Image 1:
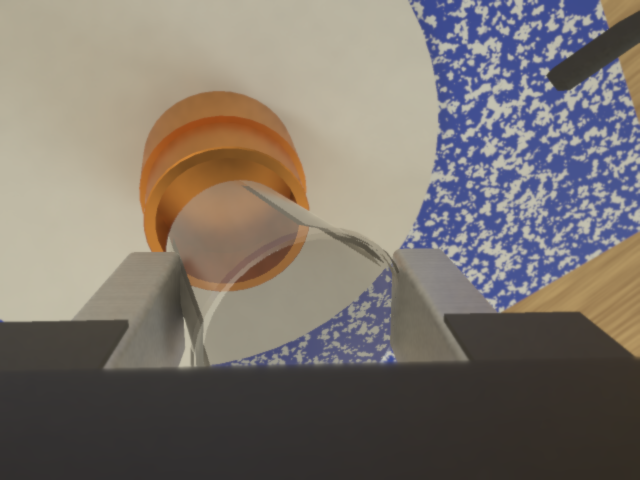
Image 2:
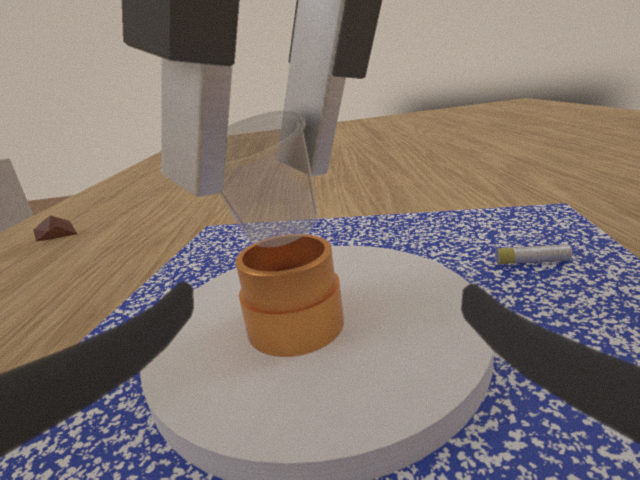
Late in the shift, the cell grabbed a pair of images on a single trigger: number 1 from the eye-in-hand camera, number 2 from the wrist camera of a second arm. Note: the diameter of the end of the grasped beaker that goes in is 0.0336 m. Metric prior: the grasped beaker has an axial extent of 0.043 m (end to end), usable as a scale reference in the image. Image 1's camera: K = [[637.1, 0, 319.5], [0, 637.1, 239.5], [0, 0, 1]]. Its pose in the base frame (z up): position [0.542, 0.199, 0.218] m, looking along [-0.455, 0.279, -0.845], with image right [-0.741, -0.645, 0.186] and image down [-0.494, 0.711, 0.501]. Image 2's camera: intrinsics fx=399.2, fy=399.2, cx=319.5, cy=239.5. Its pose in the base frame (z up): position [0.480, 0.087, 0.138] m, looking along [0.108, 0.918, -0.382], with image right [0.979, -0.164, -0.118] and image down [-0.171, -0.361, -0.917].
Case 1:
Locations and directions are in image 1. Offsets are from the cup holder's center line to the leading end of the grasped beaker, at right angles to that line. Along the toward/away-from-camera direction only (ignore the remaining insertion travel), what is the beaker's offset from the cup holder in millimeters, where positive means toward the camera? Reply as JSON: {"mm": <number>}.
{"mm": 3.1}
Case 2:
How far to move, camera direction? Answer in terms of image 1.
3.1 mm away from the camera.
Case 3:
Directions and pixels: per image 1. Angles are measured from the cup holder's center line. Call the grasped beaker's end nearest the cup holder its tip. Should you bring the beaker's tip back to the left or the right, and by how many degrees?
The right, 16°
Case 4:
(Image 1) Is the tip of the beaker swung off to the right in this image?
No.
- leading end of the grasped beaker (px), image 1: (232, 242)
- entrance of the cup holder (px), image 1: (228, 224)
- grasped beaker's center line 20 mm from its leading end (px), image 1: (262, 280)
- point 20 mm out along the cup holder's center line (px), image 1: (234, 262)
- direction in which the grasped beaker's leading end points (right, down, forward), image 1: [-0.45, -0.44, 0.78]
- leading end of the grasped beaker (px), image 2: (283, 223)
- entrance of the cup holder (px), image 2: (283, 252)
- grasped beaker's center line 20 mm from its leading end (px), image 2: (267, 185)
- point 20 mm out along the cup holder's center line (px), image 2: (276, 212)
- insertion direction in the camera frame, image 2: [0.12, 0.92, 0.38]
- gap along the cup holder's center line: 15.1 mm
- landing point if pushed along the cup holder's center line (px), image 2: (288, 253)
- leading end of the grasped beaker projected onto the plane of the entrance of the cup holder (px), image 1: (228, 214)
